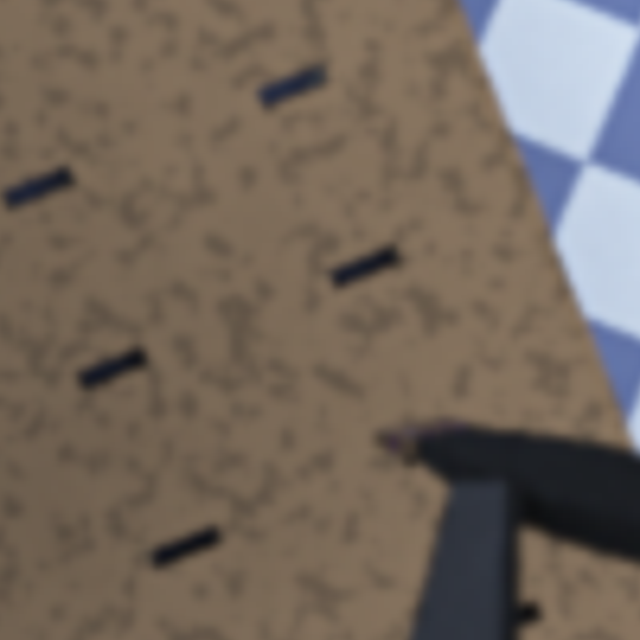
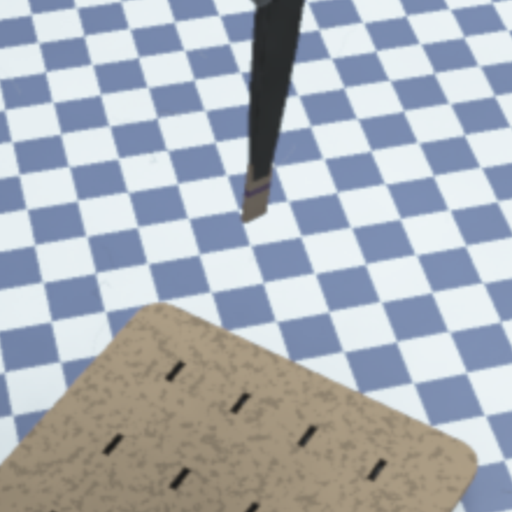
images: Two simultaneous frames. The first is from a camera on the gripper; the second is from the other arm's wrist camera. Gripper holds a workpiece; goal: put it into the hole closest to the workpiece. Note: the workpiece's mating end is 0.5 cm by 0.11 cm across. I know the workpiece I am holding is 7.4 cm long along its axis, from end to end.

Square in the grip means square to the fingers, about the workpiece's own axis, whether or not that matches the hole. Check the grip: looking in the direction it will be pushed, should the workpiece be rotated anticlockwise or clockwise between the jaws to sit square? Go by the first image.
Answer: It should be rotated clockwise between the jaws.
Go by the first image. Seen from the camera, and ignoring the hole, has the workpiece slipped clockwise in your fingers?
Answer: No
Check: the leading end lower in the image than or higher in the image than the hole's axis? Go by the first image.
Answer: lower
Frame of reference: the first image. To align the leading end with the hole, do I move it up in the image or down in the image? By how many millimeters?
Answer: up, 4.2 mm
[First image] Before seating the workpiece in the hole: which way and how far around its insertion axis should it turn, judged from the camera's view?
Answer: counterclockwise 13°
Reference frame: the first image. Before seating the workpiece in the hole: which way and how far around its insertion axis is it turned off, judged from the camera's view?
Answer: clockwise 13°
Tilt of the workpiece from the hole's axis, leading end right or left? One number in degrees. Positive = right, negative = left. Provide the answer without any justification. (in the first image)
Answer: -12
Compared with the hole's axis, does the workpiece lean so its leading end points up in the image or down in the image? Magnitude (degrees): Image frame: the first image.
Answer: down, 4°
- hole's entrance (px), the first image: (365, 266)
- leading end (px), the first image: (410, 430)
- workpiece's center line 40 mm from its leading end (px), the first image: (602, 495)
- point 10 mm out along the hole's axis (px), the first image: (370, 283)
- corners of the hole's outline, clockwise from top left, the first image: (327, 270), (394, 243), (402, 263), (335, 290)
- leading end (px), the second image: (253, 217)
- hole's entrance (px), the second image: (240, 403)
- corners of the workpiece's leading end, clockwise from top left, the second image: (240, 221), (262, 211), (266, 214), (245, 224)
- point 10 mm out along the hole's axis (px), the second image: (239, 369)
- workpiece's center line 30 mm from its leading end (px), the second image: (275, 39)
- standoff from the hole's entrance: 51.0 mm
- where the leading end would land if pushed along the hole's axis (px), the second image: (255, 415)
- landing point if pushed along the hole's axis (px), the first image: (374, 320)
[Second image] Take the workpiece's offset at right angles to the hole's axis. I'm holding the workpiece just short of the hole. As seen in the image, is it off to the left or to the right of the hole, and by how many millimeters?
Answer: To the right, 3.0 mm
